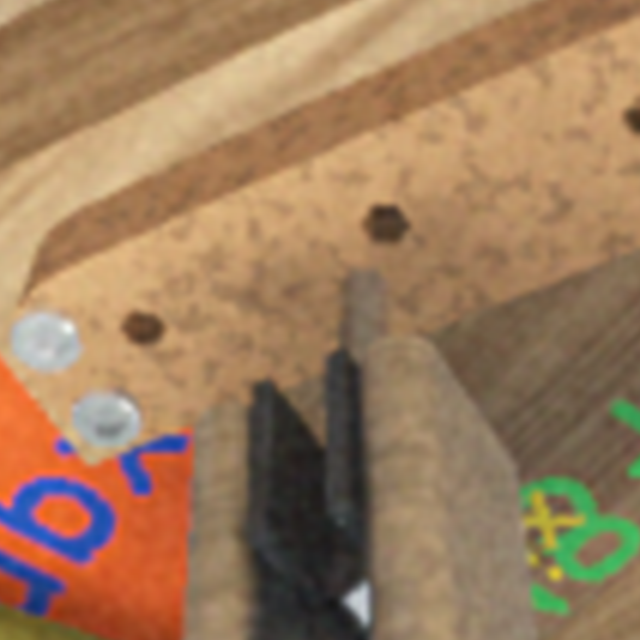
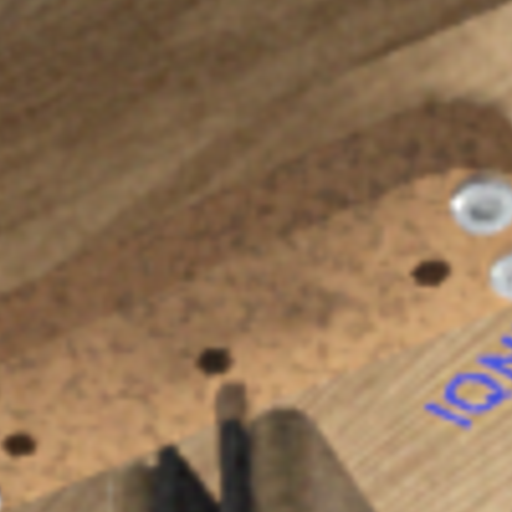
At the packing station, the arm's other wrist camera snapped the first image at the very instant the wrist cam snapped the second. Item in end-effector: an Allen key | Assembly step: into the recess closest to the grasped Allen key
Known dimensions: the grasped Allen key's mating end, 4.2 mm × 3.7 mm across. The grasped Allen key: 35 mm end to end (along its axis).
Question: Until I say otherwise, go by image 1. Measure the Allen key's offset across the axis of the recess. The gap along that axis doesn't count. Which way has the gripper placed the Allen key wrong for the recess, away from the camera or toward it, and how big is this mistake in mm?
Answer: Away from the camera, 2 mm.

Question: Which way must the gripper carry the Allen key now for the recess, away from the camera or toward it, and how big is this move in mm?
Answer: Toward the camera, 2 mm.

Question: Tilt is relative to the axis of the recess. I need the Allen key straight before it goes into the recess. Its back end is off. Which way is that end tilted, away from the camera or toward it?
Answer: Away from the camera.

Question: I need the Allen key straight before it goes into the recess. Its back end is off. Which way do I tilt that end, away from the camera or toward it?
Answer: Toward the camera.

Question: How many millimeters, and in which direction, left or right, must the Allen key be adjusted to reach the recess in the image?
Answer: 2 mm, right

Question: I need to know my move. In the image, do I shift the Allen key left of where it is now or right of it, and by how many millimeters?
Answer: Right of it, 2 mm

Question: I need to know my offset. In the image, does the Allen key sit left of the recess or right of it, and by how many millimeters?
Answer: Left of it, 2 mm
